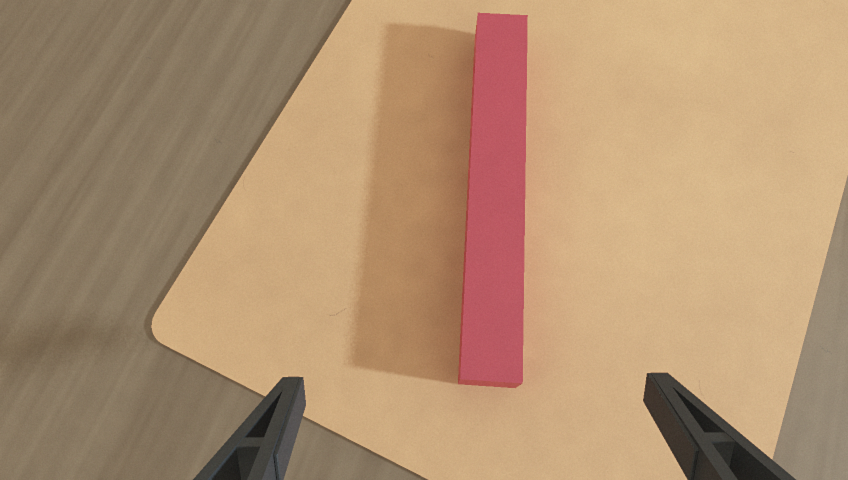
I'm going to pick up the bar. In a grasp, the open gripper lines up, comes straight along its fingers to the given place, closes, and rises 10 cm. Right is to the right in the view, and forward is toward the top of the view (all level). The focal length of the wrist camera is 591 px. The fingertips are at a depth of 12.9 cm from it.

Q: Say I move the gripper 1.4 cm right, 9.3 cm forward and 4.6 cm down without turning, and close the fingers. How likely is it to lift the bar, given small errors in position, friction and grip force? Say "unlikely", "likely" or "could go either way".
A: could go either way

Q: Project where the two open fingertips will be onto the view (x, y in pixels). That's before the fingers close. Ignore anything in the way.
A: [390, 123] and [606, 120]

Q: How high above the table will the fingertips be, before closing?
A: 1.9 cm
